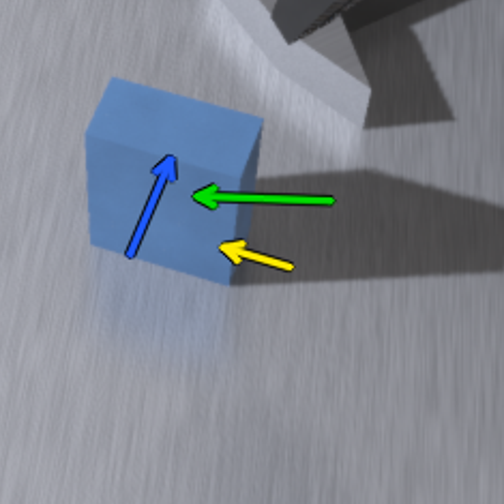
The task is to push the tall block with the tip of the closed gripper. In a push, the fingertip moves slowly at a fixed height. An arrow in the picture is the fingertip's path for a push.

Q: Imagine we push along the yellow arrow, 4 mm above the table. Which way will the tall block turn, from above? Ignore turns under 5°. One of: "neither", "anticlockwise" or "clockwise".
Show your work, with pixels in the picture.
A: The push goes from (290, 267) to (223, 247).
In the picture, it goes mostly left.
The center of mass is at (172, 184). Projected to the push's height, it's at (170, 231).
The push's line passes through the center of mass.
Pushing left, through the center of mass, slides it with almost no turn.
Answer: neither
